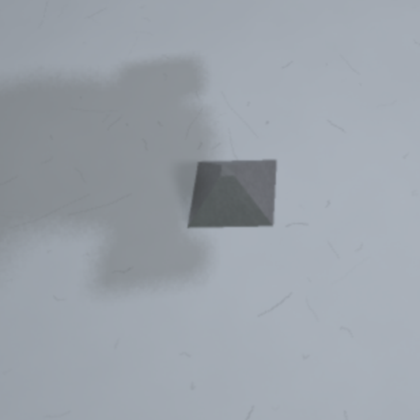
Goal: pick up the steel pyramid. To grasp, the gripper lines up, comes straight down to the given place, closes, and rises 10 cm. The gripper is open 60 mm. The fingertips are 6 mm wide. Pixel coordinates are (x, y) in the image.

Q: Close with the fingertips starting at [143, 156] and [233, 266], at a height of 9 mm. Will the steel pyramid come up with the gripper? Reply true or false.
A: false
